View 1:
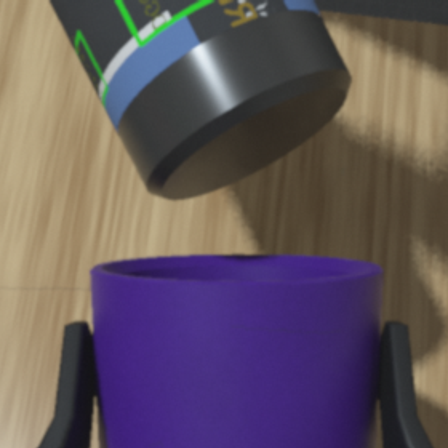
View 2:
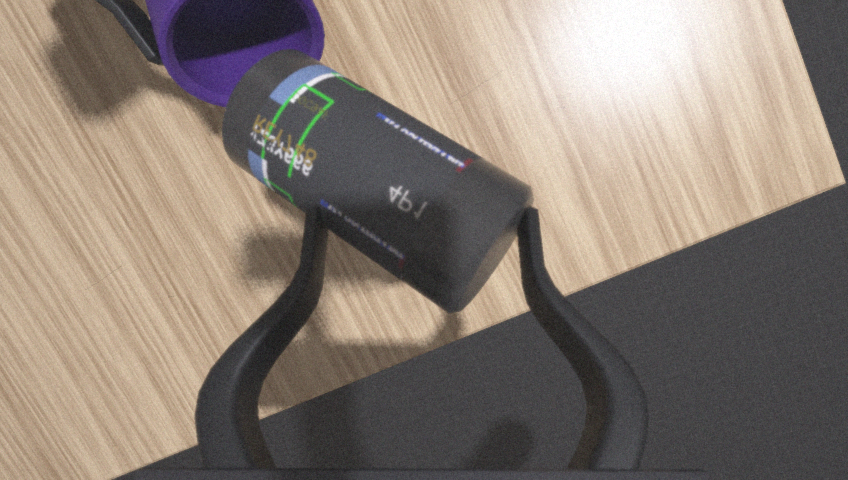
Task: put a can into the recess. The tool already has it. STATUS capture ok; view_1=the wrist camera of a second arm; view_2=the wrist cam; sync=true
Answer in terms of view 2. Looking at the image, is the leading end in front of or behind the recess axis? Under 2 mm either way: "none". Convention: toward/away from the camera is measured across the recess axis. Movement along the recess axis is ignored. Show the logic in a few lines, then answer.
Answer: View 2: leading end at (270, 109), recess at (248, 49)
View 1: leading end at (254, 148), recess at (236, 265)
Let g be the gap along the axis, d the offset away from view 2's camera, and s the offset to the right in view 2
s ≈ -0.3 mm
In view 2 it looks 17.9 mm out along the axis: 0.64 g + 0.77 d = 17.9
In view 1 it looks 20.1 mm out along the axis: 1.0 g + 0.09 d + 0.04 s = 20.1
Solving: g = 19.5 mm, d = 7.1 mm
Answer: behind

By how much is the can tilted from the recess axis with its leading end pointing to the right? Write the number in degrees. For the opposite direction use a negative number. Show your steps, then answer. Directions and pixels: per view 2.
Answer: Leading end at (270, 109)
50 mm back along its center line: (399, 192)
If it were straight, that would be at (322, 243)
The difference has a component of 91.2 px to the right
At about 3.65 px/mm, that's 91.2 / 3.65 = 25.0 mm
Its back end leans asin(25.0 / 50) = 30° that way, so its leading end points to the left
Answer: -30

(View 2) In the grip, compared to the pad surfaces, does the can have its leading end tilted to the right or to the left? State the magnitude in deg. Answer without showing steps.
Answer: 54 degrees left

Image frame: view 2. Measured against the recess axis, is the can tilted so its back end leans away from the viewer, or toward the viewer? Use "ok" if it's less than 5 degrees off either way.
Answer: ok
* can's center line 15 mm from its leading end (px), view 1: (214, 70)
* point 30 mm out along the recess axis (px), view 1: (236, 79)
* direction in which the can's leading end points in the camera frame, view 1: [0.46, 0.89, 0.02]
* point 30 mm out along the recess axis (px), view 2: (275, 118)
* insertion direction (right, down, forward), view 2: [-0.40, -0.82, 0.41]
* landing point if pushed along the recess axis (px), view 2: (253, 66)
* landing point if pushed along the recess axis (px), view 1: (253, 262)

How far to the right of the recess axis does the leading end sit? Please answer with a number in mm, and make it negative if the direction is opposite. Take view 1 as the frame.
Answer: 3.0

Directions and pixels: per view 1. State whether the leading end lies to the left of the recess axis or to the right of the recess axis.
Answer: right

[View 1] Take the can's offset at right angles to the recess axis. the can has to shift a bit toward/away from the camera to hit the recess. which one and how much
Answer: toward, 6.3 mm
